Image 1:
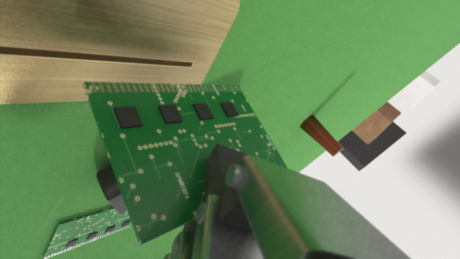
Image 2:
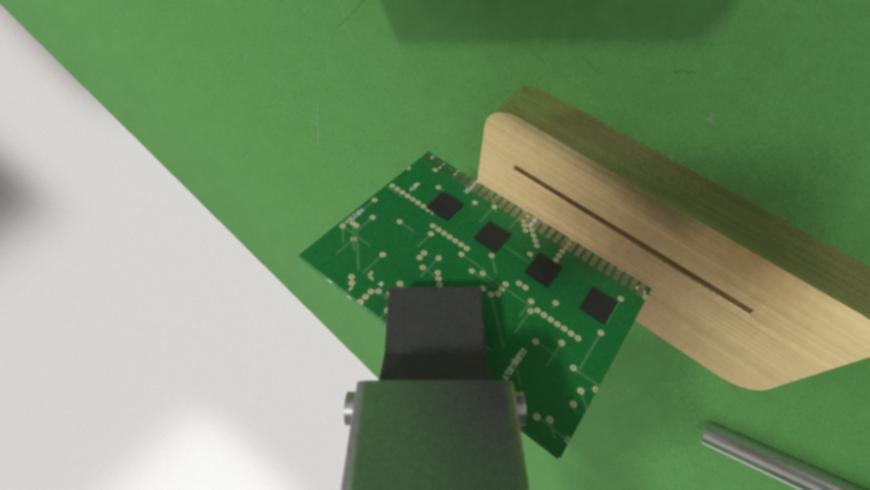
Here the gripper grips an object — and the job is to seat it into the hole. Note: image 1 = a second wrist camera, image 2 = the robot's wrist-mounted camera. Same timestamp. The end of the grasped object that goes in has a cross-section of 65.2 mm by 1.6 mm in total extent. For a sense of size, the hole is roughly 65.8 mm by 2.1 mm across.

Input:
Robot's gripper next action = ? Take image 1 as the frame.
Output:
Swing the object's rear end 9° to the right and 7° toward the viewer, pivoting on its leading end. Move the object 13 mm to the left and 16 mm toward the viewer. Then push it straight in.
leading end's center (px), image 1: [179, 85]
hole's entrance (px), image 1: [114, 59]
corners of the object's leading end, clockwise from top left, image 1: [88, 81], [236, 85], [234, 87], [87, 84]
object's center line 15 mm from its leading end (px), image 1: [196, 117]
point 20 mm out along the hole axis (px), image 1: [140, 99]
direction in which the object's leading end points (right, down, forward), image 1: [-0.46, -0.84, 0.30]
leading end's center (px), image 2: [530, 216]
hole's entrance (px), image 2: [622, 234]
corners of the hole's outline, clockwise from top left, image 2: [516, 166], [751, 309], [745, 312], [515, 171]
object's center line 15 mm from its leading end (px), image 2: [499, 252]
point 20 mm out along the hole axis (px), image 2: [581, 291]
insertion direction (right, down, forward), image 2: [0.63, -0.68, 0.37]
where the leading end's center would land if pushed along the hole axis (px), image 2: [554, 187]
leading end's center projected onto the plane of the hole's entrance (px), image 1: [165, 67]
